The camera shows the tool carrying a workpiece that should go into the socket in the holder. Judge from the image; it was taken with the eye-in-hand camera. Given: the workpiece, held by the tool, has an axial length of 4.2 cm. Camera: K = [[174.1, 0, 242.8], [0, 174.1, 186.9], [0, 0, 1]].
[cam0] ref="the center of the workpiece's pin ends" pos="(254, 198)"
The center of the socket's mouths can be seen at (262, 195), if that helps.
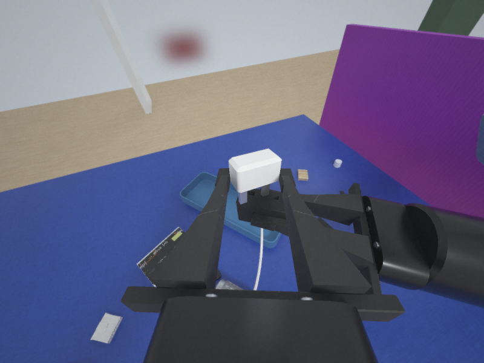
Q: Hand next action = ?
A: Tilt the workpiece's rear end 9 degrees toward the camera, pivoting on its leading end. Roll it 40 degrees clockwise, as seen from its rear end. Shift the workpiece 7.8 mm right and 5.4 mm away from the camera. Then slide it straight in.

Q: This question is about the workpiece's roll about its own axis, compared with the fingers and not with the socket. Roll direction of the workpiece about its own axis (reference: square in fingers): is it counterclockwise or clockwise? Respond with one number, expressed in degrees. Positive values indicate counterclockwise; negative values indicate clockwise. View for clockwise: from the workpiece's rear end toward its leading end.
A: 27

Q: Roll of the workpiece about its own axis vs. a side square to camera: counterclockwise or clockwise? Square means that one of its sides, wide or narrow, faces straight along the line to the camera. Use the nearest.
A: Counterclockwise
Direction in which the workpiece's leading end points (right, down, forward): [0.02, 0.77, 0.63]
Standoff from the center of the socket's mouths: 1.7 mm
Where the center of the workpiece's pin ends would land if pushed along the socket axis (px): (254, 199)
